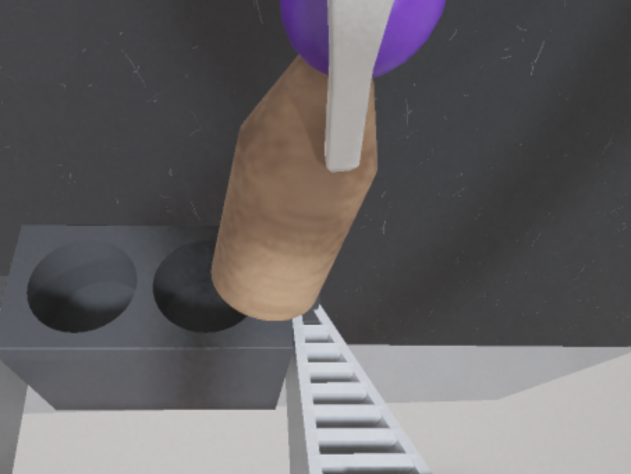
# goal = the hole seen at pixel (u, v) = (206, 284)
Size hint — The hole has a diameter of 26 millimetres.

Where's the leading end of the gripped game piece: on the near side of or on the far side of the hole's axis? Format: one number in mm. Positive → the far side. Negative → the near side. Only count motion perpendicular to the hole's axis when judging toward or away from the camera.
0

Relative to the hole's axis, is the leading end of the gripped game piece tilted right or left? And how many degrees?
left, 9°

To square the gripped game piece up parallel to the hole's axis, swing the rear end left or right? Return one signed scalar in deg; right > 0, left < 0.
-9

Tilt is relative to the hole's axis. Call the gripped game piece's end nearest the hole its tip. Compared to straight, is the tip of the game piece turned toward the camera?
Yes

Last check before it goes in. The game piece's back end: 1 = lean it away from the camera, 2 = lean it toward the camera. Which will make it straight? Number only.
2

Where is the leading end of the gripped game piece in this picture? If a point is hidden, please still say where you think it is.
(264, 278)

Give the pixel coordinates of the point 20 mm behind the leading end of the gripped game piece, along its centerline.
(287, 212)

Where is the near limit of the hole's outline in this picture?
(204, 332)

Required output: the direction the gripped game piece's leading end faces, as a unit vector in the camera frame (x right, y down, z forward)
[-0.18, 0.64, 0.75]

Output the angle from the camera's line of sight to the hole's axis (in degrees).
31°

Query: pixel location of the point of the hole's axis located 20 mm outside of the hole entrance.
(203, 232)

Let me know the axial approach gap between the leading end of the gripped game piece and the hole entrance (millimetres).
3 mm

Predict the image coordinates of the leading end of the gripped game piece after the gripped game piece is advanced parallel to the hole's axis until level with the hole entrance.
(263, 285)

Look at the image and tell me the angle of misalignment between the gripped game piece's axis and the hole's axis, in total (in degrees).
15°

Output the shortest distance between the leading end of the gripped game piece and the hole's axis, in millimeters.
14 mm
